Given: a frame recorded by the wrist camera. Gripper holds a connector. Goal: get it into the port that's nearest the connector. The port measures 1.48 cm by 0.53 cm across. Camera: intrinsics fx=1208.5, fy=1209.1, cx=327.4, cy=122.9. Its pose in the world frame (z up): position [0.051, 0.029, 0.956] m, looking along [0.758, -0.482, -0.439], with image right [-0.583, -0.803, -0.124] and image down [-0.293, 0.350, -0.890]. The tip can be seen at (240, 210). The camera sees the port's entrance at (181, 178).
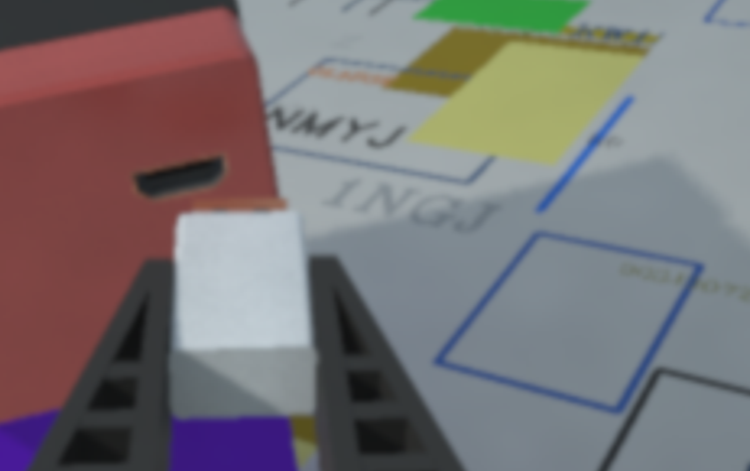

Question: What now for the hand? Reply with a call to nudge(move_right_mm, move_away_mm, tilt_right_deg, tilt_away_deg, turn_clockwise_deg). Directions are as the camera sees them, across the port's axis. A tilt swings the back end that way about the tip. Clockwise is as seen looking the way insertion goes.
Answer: nudge(-7.5, 0.1, 9, 1, -8)

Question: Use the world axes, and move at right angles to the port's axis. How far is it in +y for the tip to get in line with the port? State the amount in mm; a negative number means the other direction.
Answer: 6.8

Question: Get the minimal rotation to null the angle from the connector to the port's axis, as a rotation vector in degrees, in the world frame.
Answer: [0, 0, 9]

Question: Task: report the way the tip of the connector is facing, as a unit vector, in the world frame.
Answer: [0.85, -0.53, 0.00]

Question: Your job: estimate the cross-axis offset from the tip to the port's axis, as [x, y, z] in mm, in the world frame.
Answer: [2.9, 6.8, -0.7]
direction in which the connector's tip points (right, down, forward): [-0.07, -0.43, 0.90]
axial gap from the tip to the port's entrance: 15.8 mm
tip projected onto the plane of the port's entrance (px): (225, 165)
